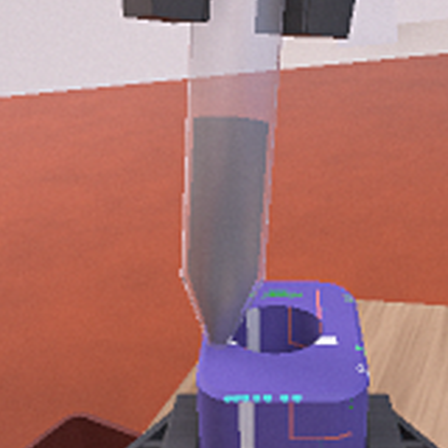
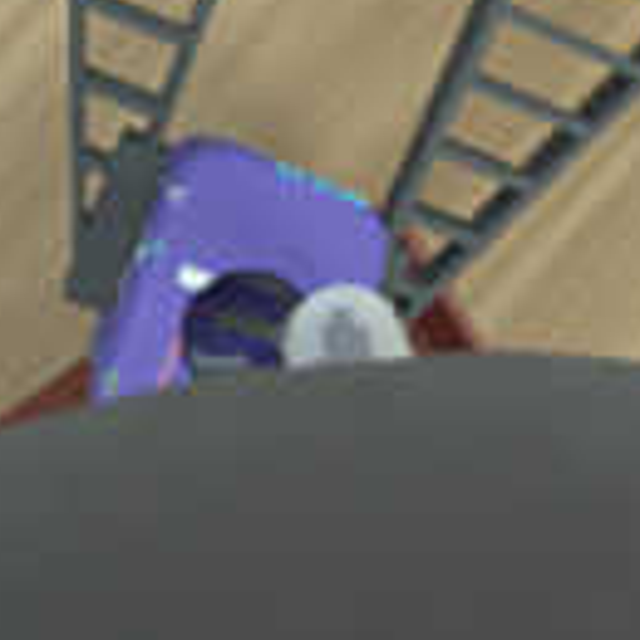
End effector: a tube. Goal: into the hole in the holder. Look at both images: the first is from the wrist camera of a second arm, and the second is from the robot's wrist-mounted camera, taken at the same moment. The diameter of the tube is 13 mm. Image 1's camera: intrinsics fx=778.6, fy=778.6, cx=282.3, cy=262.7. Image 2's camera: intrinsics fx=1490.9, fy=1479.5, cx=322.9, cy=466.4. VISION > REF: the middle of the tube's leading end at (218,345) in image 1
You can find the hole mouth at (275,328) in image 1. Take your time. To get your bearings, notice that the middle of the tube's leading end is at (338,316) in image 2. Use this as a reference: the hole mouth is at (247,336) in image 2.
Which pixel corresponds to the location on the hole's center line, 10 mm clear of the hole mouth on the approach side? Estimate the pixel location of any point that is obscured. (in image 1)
(275,274)
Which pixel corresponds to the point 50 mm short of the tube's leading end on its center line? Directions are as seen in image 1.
(236,22)
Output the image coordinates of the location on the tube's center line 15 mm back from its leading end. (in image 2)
(346,351)
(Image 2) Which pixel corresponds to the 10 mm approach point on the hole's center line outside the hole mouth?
(258,352)
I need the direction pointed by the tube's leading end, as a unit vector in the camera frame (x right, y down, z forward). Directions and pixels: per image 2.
[-0.04, -0.35, 0.94]
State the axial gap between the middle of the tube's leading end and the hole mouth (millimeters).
0.3 mm
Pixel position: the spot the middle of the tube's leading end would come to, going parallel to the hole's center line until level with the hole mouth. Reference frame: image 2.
(338,315)
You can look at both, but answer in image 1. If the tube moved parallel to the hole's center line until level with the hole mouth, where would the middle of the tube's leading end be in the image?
(219,347)
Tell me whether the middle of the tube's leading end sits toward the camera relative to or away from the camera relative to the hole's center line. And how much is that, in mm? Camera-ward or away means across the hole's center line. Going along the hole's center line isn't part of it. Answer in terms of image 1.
toward, 5.7 mm
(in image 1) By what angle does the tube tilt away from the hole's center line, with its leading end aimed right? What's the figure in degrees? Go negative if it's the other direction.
-4.7
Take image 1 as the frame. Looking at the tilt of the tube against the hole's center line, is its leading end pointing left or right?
left
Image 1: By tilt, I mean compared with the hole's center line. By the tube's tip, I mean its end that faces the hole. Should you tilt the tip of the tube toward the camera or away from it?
away
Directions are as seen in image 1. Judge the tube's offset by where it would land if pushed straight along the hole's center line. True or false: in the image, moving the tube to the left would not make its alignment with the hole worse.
False
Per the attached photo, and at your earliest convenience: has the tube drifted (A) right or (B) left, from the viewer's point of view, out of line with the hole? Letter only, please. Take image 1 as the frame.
B
